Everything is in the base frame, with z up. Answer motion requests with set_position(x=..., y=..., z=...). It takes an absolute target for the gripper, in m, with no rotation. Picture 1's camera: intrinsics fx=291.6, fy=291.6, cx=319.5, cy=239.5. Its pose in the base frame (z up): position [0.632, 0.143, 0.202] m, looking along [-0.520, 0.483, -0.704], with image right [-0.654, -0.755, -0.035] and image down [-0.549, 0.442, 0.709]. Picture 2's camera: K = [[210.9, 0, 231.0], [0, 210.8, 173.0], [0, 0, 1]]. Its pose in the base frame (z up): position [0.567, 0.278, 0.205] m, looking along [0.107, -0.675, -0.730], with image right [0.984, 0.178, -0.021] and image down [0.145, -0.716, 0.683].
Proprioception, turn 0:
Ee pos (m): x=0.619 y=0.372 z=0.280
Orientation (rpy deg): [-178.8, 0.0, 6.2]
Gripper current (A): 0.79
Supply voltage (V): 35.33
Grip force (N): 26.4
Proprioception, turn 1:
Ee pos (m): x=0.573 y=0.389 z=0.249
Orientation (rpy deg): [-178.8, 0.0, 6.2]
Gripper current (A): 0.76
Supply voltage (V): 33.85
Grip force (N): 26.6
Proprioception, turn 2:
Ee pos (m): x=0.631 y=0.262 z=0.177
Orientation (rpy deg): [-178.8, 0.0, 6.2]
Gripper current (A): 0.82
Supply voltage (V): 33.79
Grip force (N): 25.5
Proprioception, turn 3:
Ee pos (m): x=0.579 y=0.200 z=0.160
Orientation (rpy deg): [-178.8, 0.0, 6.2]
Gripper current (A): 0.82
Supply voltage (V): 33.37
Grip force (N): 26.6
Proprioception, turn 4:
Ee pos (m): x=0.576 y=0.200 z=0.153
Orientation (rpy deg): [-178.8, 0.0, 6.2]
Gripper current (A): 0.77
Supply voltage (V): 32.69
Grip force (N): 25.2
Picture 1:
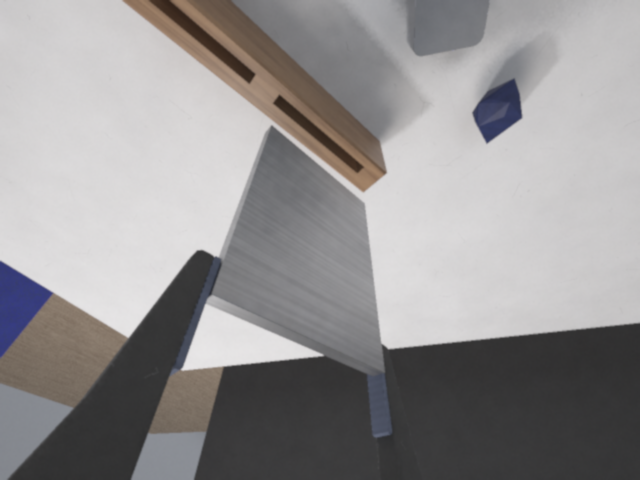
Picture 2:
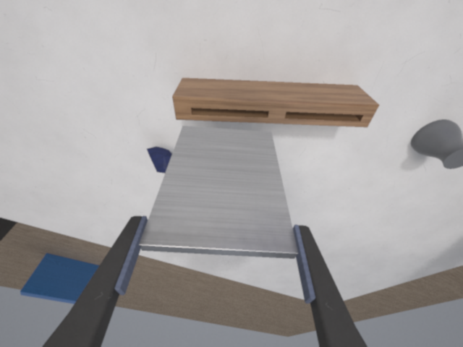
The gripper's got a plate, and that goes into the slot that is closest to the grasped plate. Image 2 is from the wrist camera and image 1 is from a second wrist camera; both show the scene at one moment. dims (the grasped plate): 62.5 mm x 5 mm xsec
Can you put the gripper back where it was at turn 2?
set_position(x=0.631, y=0.262, z=0.177)
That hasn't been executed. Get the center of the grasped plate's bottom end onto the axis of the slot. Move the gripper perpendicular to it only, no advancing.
set_position(x=0.577, y=0.198, z=0.153)
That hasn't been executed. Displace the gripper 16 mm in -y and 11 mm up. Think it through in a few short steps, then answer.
Now at x=0.576 y=0.200 z=0.153
Move by x=0.000 y=-0.016 z=0.011
x: 0.576 + 0.000 = 0.576
y: 0.200 - 0.016 = 0.184
z: 0.153 + 0.011 = 0.164
So: set_position(x=0.576, y=0.184, z=0.164)
